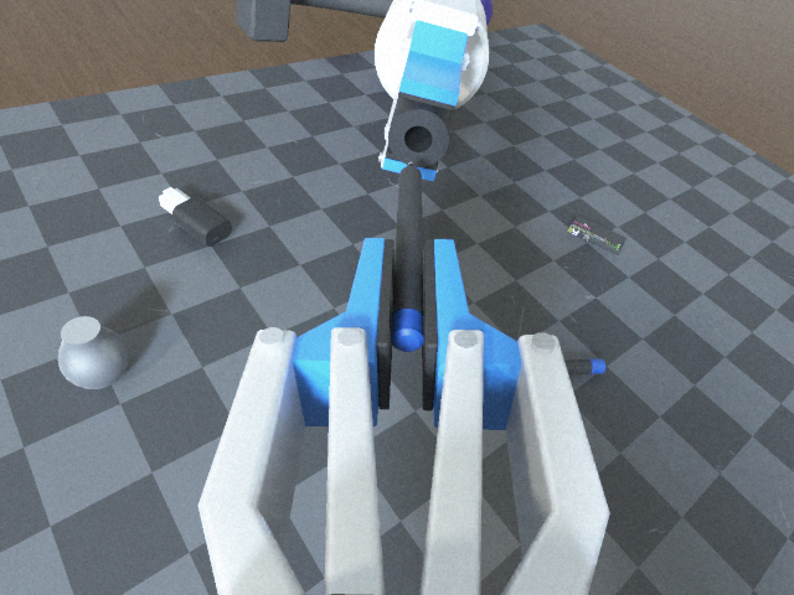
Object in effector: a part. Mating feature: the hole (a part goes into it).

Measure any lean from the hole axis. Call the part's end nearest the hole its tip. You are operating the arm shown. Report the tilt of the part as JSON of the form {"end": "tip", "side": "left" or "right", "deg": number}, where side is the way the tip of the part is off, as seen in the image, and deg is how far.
{"end": "tip", "side": "left", "deg": 4}
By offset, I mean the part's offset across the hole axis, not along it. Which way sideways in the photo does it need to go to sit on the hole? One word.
right
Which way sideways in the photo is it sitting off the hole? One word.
left
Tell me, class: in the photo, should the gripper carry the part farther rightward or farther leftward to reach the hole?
It should carry it farther rightward.
